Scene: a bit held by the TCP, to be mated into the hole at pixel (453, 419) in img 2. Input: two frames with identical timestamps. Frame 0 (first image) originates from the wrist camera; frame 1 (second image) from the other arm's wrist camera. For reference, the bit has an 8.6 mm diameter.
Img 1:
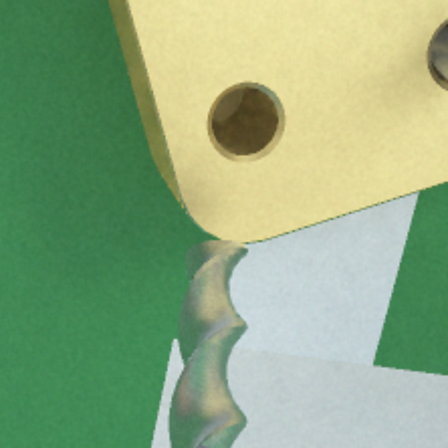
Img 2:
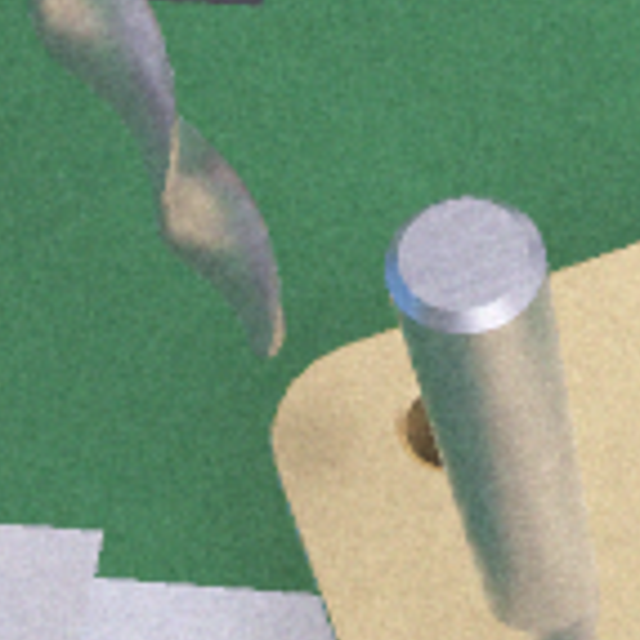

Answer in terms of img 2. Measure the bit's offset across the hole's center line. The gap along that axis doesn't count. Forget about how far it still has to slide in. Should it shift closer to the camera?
Yes
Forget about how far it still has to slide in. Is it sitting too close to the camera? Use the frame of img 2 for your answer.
No
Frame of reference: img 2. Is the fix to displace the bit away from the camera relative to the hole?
No
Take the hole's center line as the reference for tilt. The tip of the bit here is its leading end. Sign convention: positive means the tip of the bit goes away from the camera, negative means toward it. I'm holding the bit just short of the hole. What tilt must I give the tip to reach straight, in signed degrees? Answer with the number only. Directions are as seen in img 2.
13.5
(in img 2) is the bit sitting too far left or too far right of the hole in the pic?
too far left
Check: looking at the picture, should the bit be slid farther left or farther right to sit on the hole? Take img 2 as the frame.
Farther right
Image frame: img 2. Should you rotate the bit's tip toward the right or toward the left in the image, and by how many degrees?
Toward the left, 5.7°
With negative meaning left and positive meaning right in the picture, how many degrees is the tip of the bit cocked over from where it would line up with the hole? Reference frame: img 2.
5.7°
